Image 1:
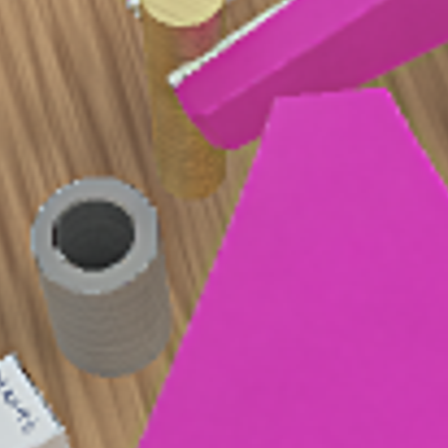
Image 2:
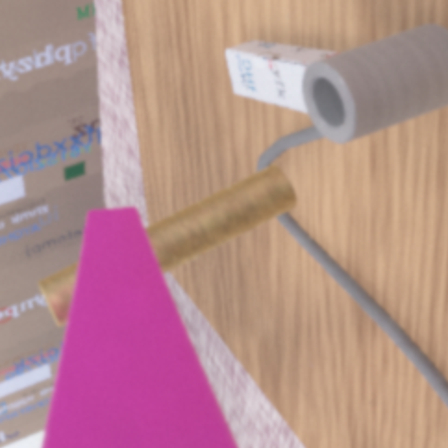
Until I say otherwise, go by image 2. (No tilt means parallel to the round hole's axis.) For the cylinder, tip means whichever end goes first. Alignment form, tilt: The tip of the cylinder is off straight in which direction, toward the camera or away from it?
The tip is off straight by 6° toward the camera.

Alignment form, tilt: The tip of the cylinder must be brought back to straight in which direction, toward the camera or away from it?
The tip must be brought back 6° away from the camera.

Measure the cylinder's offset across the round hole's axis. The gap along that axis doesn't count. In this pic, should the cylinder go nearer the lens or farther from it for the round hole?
Farther

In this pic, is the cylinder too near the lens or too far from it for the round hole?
Too near

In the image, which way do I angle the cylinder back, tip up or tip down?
Tip down

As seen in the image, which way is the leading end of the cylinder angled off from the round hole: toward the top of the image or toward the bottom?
top

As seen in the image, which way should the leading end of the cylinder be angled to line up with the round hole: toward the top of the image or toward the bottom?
bottom

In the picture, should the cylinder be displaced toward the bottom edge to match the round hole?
No

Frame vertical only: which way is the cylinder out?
Toward the bottom

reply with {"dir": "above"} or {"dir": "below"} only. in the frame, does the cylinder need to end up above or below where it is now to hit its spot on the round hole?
{"dir": "above"}
